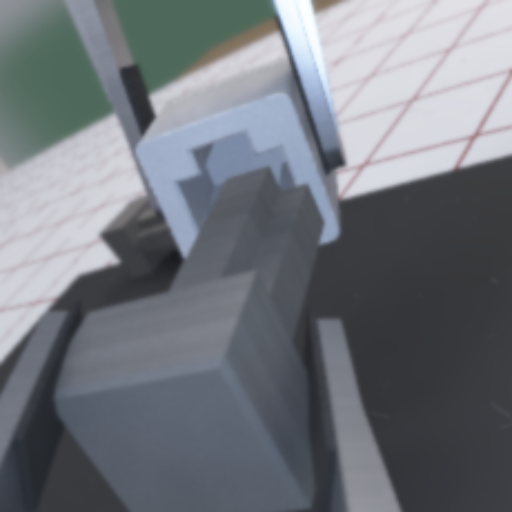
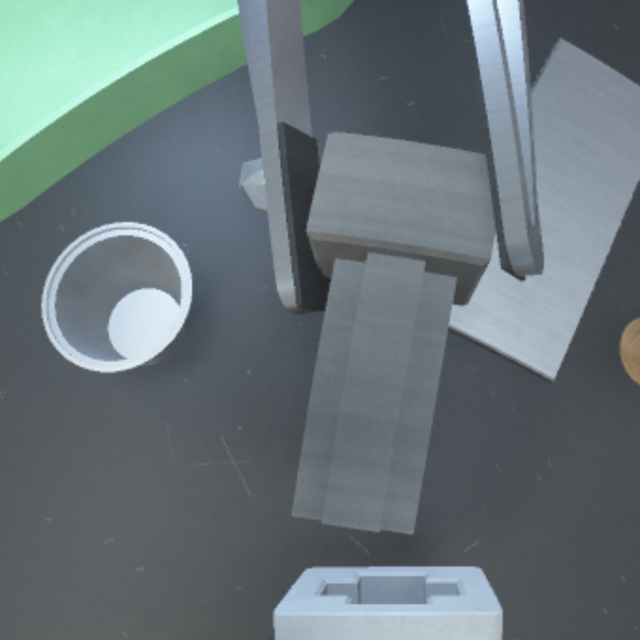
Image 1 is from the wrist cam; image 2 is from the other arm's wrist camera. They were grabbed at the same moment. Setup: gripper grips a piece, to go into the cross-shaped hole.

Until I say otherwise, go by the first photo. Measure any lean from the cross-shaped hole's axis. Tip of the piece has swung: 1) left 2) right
2
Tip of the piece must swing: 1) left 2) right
1
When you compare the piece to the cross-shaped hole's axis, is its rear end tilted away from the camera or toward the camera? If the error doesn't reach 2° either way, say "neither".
Away
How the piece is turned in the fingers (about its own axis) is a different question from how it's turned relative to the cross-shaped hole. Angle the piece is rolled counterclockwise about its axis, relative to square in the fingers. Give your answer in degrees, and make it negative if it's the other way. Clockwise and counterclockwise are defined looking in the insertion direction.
26.0
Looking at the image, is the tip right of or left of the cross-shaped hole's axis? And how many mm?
Right, 7.2 mm
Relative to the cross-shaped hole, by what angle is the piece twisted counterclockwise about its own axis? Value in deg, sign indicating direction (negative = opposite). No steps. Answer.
2.0
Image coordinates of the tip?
(268, 216)
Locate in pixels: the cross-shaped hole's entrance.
(238, 192)
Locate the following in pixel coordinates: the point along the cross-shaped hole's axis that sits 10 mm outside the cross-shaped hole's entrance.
(233, 210)
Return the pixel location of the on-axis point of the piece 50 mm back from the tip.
(204, 379)
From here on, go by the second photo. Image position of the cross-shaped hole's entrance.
(390, 586)
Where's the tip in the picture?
(353, 523)
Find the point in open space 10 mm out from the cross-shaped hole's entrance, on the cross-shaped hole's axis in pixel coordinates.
(389, 529)
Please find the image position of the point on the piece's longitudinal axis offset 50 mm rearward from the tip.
(399, 253)
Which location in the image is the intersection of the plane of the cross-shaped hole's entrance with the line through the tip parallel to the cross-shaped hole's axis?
(354, 582)
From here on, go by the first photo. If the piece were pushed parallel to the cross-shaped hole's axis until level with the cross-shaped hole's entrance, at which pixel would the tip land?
(271, 195)
